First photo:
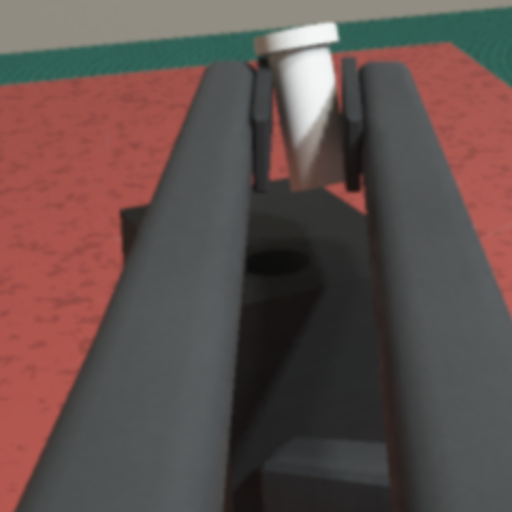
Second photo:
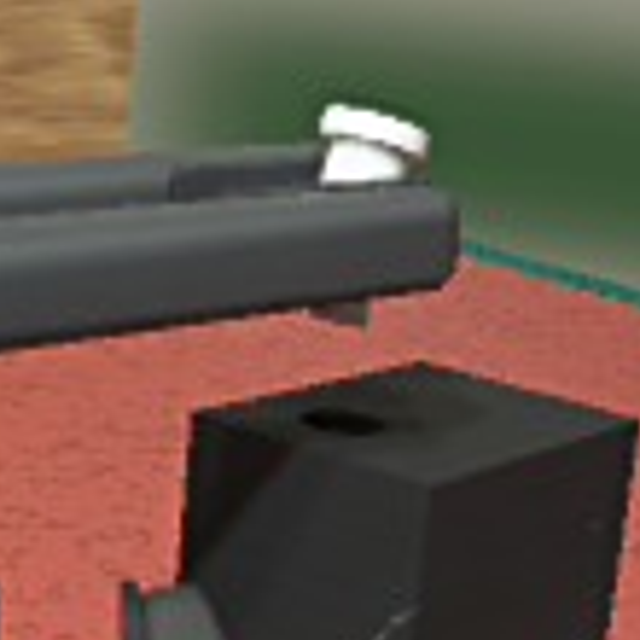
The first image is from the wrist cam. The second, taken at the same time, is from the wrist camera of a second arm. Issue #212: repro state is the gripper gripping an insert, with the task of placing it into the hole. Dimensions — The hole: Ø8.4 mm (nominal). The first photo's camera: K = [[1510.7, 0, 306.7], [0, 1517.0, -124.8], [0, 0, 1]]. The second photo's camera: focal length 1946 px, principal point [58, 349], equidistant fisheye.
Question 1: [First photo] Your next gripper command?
Swing the insert's top 8° right and 16° towards the camera, pivoting on its tip. Shift the insert 0.0058 m left and 0.0064 m away from the camera. Then push it straight in.
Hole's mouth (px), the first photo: [275, 262]
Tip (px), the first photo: [322, 185]
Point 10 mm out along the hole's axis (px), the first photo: [271, 180]
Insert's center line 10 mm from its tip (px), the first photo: [306, 97]
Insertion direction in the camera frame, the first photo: [0.05, 0.99, 0.13]
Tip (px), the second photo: [326, 319]
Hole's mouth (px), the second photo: [343, 422]
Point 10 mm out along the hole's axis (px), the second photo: [354, 317]
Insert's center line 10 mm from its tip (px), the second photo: [356, 208]
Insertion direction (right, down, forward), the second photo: [-0.07, 0.97, 0.23]
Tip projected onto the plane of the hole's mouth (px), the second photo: [314, 443]
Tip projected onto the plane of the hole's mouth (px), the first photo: [326, 280]
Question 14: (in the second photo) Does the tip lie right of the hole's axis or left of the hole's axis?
Left
